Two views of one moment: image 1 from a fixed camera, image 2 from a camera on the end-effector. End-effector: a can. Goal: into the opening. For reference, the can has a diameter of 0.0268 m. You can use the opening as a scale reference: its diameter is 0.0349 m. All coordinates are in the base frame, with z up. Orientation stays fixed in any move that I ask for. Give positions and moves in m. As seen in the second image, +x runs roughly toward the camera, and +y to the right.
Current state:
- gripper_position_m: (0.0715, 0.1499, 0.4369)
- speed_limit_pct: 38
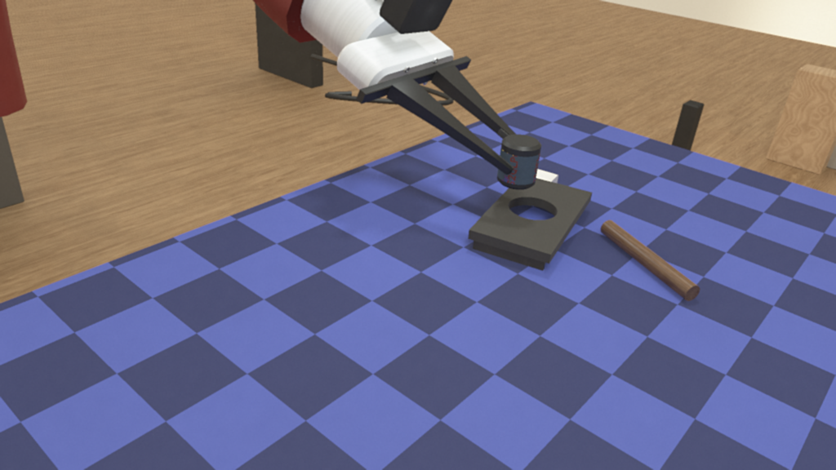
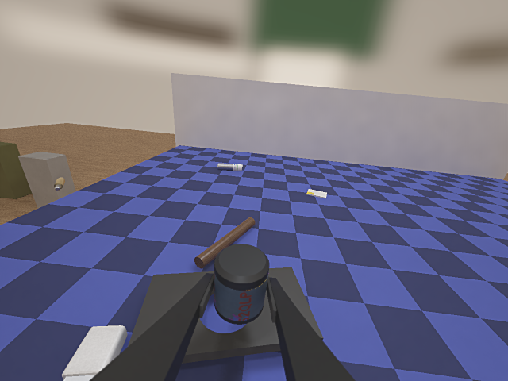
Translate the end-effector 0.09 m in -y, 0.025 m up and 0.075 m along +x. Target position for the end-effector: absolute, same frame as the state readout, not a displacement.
(0.1465, 0.0599, 0.4619)
